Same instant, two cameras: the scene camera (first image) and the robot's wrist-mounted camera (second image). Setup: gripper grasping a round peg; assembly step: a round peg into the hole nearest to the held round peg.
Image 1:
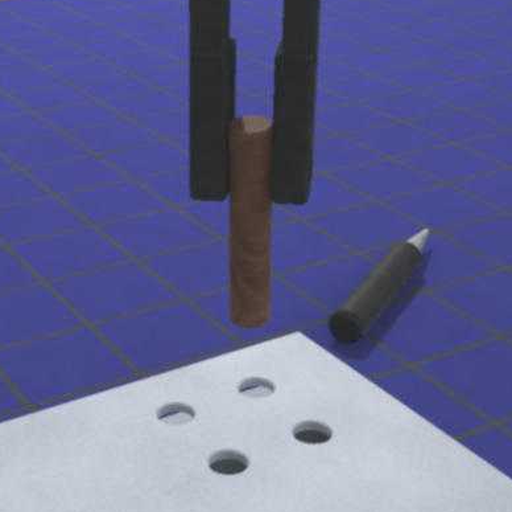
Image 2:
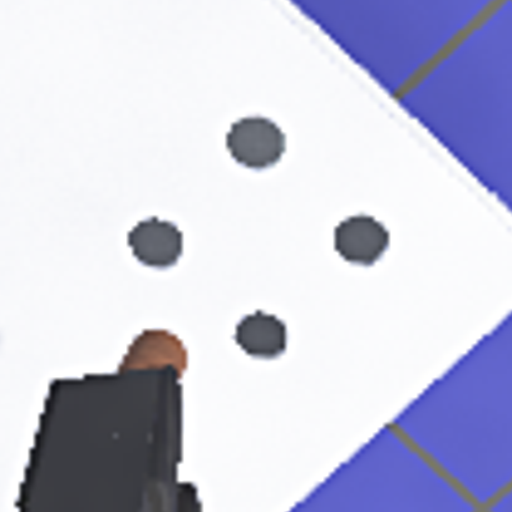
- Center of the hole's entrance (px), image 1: (228, 461)
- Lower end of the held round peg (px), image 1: (249, 318)
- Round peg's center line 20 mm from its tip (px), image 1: (250, 211)
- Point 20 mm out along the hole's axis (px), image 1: (229, 362)
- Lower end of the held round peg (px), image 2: (159, 355)
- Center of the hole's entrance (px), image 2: (154, 245)
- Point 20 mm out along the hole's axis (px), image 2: (135, 307)
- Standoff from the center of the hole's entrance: 27.0 mm
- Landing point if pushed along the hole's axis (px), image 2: (181, 264)
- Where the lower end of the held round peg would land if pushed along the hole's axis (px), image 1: (246, 453)

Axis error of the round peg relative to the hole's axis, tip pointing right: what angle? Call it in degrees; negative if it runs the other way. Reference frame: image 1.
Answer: 0.9

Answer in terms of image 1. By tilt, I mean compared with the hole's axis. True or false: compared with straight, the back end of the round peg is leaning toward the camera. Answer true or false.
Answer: true

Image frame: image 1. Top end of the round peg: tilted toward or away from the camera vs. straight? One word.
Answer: toward

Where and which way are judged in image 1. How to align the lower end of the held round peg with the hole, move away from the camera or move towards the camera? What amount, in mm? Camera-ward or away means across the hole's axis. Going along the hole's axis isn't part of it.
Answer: 2.7 mm towards

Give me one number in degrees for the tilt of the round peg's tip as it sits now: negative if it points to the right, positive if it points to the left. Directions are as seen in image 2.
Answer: -6.1°

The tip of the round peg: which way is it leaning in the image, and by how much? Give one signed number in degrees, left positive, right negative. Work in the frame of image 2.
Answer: -6.1°
